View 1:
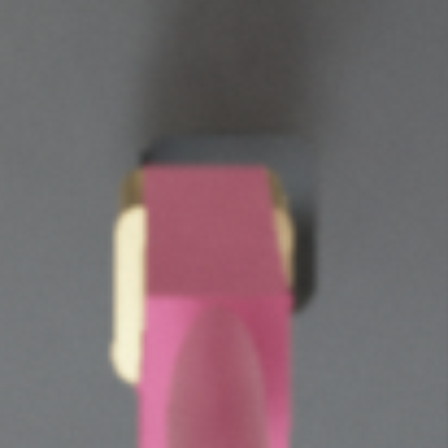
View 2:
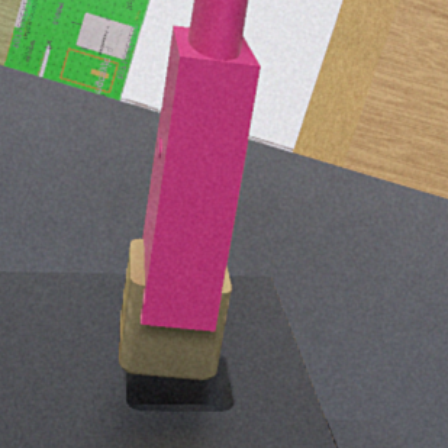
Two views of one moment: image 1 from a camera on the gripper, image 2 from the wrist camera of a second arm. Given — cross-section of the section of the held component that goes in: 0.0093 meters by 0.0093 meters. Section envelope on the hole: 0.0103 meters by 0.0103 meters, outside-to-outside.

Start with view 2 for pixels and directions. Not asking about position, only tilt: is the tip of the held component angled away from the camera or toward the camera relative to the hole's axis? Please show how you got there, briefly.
Tip at (166, 349)
30 mm back along its center line: (212, 52)
If it were straight, that would be at (182, 46)
The difference has a component of 2.7 px toward the camera
At about 2.01 px/mm, that's 2.7 / 2.01 = 1.3 mm
Its rear end leans asin(1.3 / 30) = 2° that way, so its tip points away from the camera
So: away

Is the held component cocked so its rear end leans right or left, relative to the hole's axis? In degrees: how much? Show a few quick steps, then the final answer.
Tip at (166, 349)
30 mm back along its center line: (212, 52)
If it were straight, that would be at (182, 46)
The difference has a component of 30.4 px right
At about 11.29 px/mm, that's 30.4 / 11.29 = 2.7 mm
Its rear end leans asin(2.7 / 30) = 5° that way, so its tip points left
So: right, 5 degrees

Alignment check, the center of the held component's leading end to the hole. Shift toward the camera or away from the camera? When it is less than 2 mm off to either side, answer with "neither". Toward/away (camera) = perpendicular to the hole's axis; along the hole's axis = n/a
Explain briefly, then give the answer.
View 2: tip at (166, 349), hole at (178, 379)
View 1: tip at (199, 247), hole at (227, 224)
Let g be the gap along the axis, d the offset away from view 2's camera, and s the offset to the right in view 2
s ≈ -1.4 mm
In view 2 it looks 2.7 mm out along the axis: 0.85 g + 0.53 d = 2.7
In view 1 it looks 1.6 mm out along the axis: 0.21 g - 0.97 d - 0.14 s = 1.6
Solving: g = 3.6 mm, d = -0.7 mm
So: neither

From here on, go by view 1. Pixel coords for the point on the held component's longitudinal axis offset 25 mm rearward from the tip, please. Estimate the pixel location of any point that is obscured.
(211, 390)

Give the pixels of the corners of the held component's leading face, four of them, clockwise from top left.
(124, 171), (277, 170), (275, 323), (121, 324)

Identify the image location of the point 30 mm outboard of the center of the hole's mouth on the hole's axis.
(194, 359)

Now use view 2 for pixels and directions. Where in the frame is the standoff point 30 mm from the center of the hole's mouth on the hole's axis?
(195, 84)

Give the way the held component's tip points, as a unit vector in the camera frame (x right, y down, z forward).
[-0.14, 0.95, 0.27]

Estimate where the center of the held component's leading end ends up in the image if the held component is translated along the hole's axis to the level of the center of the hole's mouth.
(164, 382)

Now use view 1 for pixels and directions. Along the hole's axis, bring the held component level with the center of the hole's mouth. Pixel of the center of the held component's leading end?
(203, 233)

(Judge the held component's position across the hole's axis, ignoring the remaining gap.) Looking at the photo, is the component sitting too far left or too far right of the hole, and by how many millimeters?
Too far left, 1.4 mm

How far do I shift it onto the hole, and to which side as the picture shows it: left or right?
1.4 mm to the right
